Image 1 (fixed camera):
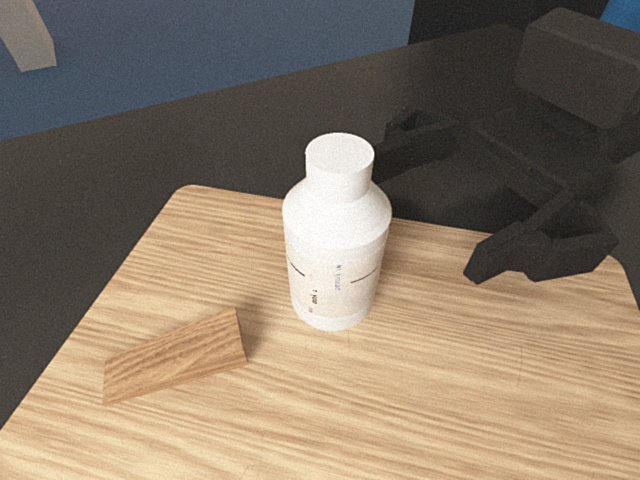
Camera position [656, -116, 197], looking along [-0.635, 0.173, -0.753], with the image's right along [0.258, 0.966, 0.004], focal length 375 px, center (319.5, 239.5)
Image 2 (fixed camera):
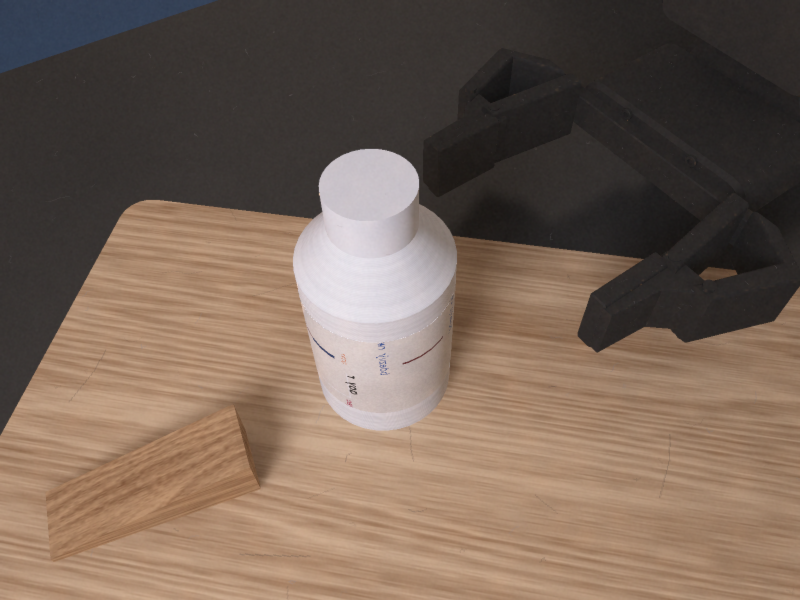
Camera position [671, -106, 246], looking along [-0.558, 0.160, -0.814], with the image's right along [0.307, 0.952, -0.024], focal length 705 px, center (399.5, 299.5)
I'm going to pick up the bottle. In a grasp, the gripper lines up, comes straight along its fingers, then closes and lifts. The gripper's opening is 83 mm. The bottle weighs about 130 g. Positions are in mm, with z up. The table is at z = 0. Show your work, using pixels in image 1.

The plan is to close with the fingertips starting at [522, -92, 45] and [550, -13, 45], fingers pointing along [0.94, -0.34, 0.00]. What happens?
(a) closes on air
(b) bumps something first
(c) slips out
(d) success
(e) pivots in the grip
Open fingertips: [298, 236] and [453, 246]
Their height above the table: 45 mm
Way in: a finger hits the bottle at [299, 208].
Answer: b
